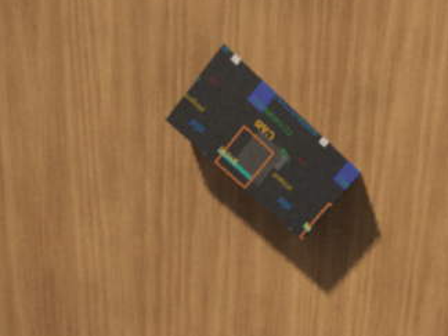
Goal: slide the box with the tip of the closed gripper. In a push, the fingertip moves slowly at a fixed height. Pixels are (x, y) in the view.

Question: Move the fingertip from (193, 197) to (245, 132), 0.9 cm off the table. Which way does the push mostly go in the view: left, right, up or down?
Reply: up

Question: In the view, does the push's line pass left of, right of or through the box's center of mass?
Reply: Left of it

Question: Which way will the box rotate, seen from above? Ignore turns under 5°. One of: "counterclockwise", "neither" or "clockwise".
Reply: clockwise
